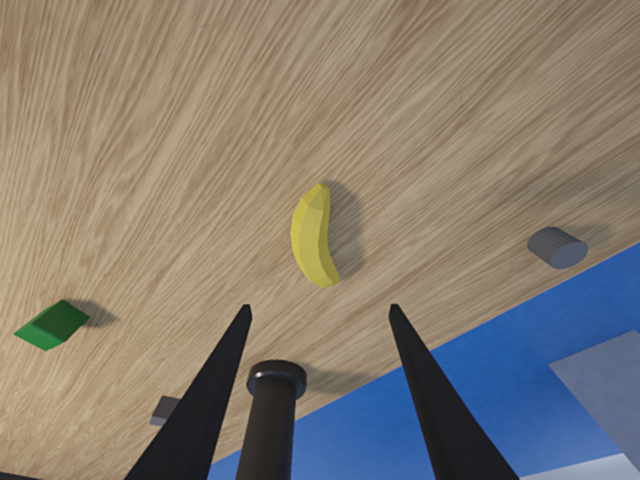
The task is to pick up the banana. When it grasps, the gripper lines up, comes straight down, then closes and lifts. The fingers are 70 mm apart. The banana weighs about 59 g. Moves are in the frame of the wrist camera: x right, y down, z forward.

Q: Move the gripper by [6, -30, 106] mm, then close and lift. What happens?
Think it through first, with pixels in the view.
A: Open fingertips: [290, 245] and [363, 245]
Their height above the table: 11 mm
Way in: clear.
The fingers overlap it by 18 mm from their tips.
Width at the pads: 33 mm
Once gripped, the pads press on it about 5° from head-on.
Weight: about 59 g
Center of mass: [314, 246], 4 mm horizontally from the middle of where it's gripped
The pads can hold that.
Answer: It's held firmly, and lifts cleanly.

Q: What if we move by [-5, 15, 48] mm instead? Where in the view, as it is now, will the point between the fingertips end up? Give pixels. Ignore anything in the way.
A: [312, 310]

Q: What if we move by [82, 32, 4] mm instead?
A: [477, 368]

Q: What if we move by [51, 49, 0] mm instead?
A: [420, 406]

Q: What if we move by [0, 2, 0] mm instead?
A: [320, 313]

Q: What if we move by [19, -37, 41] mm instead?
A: [348, 237]

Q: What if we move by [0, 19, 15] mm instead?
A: [320, 335]
